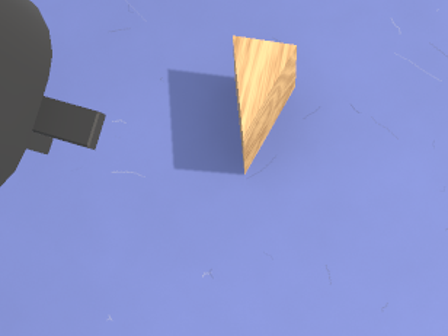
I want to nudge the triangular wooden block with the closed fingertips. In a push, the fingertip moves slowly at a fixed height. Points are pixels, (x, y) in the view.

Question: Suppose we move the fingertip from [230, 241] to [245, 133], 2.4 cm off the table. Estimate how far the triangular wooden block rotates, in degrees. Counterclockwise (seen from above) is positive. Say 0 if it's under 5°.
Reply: 0
